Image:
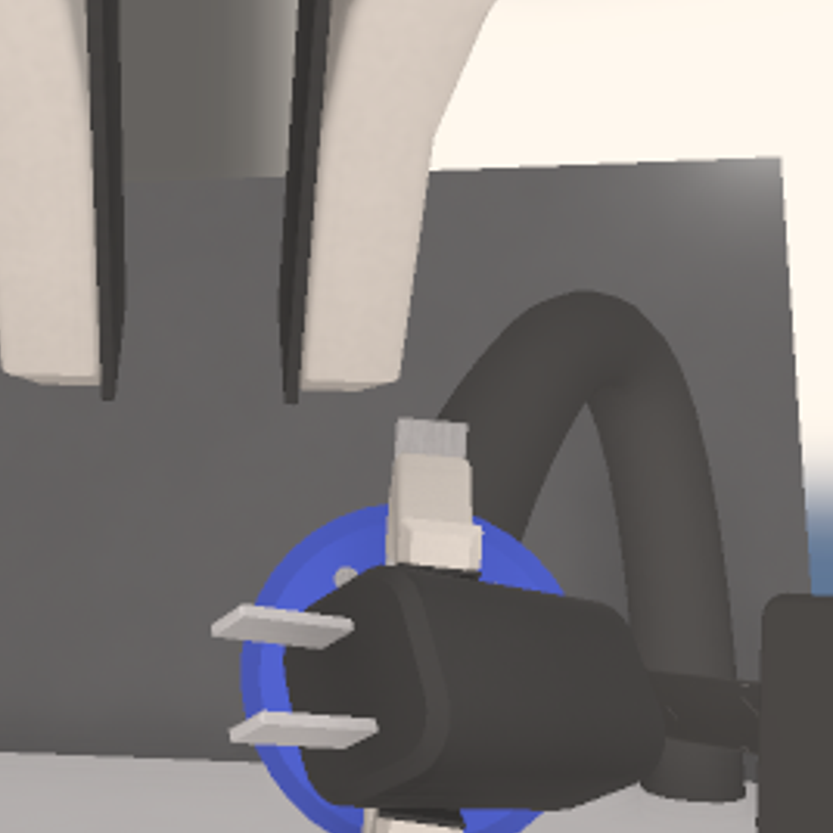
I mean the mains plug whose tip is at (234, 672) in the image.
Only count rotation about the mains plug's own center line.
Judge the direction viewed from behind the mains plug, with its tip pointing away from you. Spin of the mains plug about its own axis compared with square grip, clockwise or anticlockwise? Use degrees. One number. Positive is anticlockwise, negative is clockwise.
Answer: -26
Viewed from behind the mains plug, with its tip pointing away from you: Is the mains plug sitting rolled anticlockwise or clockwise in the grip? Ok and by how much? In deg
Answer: 26° clockwise
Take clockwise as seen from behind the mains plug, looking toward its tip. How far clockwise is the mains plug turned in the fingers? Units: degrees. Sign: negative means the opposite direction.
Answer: +26
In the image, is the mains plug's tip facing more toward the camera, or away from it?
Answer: toward
